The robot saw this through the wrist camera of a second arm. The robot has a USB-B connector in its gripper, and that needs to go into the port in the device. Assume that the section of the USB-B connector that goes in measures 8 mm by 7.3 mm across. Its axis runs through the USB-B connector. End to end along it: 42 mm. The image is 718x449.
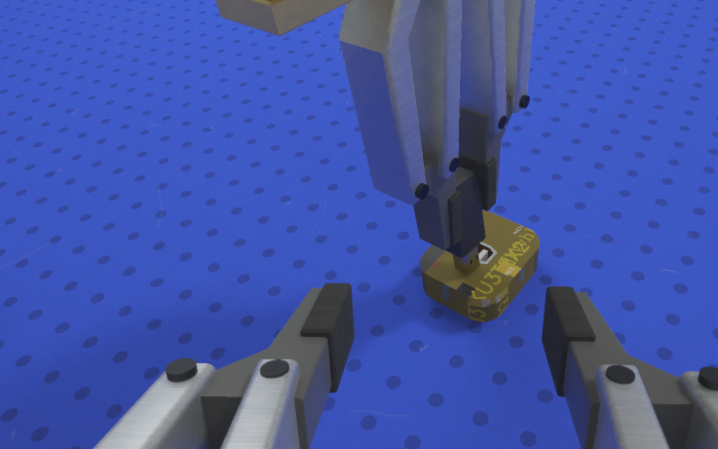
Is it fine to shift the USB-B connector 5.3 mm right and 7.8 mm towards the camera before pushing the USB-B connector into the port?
No. That move goes the wrong way. Tilt the USB-B connector's top 6° right and 4° towards the camera, pivoting on its tip. Roll it 6° counterclockwise, as seen from its top. Shift the USB-B connector 5.3 mm right and 7.8 mm away from the camera. Then push it straight in.
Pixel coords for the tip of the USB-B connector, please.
[468, 266]
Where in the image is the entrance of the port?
[481, 253]
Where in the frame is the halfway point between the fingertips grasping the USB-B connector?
[459, 217]
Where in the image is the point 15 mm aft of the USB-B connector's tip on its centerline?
[464, 237]
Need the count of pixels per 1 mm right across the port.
2.5
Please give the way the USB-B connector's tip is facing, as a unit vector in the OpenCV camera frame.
[0.14, 0.74, 0.65]
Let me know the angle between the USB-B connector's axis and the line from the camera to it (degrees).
47°
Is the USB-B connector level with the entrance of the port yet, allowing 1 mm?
yes
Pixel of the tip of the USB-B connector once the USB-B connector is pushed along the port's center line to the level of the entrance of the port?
[468, 267]
